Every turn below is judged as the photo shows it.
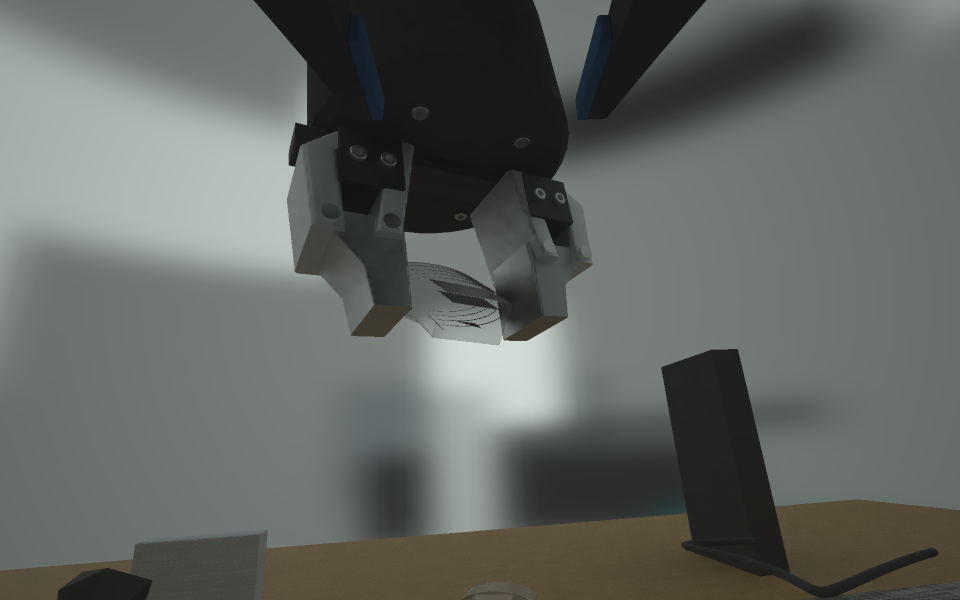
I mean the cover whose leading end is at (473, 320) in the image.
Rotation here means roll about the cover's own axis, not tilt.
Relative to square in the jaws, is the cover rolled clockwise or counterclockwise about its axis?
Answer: clockwise
